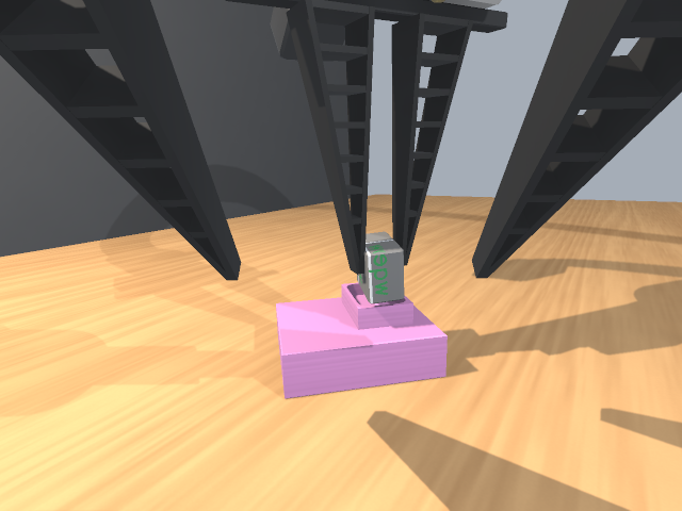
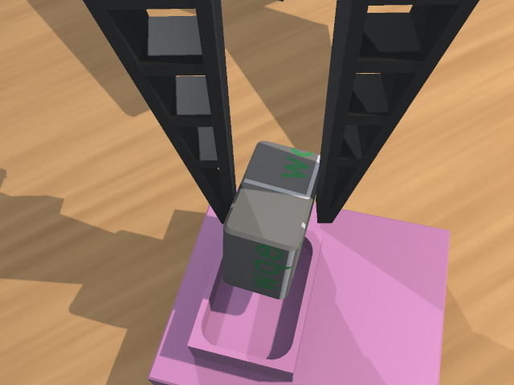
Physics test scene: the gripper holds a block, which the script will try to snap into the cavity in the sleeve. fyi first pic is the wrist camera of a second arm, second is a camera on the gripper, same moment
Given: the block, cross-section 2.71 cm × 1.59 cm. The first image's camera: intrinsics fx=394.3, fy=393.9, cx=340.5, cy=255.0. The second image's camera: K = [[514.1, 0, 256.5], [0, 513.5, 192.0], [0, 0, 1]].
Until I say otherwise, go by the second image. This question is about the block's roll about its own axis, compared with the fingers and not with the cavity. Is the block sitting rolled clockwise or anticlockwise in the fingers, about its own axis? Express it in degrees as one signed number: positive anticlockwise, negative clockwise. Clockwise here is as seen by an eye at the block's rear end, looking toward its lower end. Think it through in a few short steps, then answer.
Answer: Across its lower end, its midline runs from (240, 238) to (296, 254)
Square in the fingers, that would run from (239, 245) to (297, 247)
So it's rolled about 16° clockwise
Answer: -16

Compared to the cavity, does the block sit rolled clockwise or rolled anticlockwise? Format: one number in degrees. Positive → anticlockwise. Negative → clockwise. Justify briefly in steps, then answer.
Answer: Across its lower end, its midline runs from (240, 238) to (296, 254)
Matched to the cavity, that would run from (240, 239) to (296, 253)
So it's rolled about 2° clockwise
Answer: -2

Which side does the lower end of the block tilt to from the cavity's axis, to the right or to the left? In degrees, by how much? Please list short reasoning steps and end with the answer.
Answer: Lower end at (268, 246)
20 mm back along its center line: (275, 197)
If it were straight, that would be at (266, 205)
The difference has a component of 9.8 px to the right
At about 4.62 px/mm, that's 9.8 / 4.62 = 2.1 mm
Its rear end leans asin(2.1 / 20) = 6° that way, so its lower end points to the left
Answer: left, 6 deg

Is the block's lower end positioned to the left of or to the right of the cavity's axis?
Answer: right

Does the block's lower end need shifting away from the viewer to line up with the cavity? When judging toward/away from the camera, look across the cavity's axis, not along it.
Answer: no

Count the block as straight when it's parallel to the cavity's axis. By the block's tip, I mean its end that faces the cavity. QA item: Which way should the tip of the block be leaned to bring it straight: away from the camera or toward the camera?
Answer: The tip should be leaned 5° away from the camera.

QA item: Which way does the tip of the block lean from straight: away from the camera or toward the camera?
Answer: The tip leans 5° toward the camera.
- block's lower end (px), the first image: (379, 289)
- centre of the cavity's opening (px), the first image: (374, 292)
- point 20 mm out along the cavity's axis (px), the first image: (374, 252)
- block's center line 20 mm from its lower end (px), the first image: (377, 248)
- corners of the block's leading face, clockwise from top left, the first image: (358, 280), (387, 276), (403, 299), (370, 304)
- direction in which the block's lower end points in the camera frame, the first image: [0.07, 0.93, 0.36]
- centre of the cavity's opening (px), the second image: (259, 286)
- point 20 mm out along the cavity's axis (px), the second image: (255, 251)
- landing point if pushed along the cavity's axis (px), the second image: (268, 254)
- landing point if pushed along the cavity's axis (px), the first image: (379, 299)

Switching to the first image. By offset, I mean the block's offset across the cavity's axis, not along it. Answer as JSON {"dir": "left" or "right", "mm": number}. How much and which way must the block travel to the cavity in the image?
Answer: {"dir": "left", "mm": 2.3}

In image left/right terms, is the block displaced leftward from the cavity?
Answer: No

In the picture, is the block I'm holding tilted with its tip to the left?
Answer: No

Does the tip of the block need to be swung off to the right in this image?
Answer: No.
